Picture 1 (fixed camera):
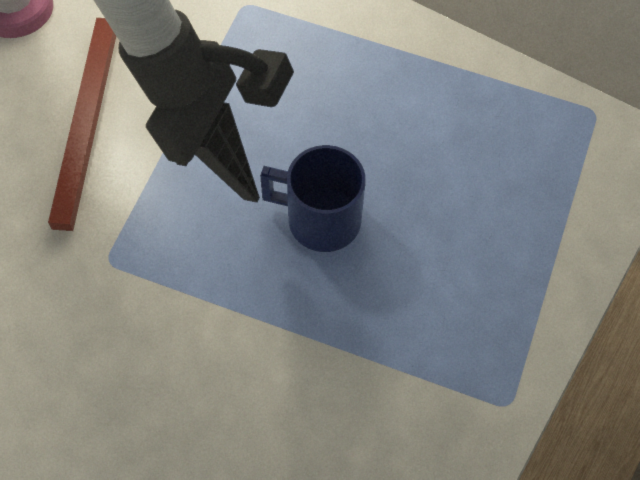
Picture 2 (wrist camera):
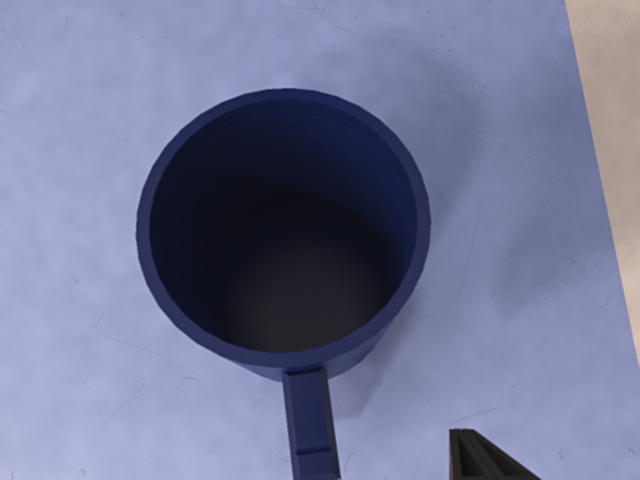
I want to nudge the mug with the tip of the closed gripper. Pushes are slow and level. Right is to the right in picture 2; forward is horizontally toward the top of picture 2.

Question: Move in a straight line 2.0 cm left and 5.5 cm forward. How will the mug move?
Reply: It slides, and turns counterclockwise by about 25° (seen from above).

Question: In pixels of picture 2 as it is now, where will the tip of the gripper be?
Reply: (374, 246)

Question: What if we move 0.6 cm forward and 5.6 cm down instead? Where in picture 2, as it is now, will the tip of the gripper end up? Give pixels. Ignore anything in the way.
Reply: (423, 426)
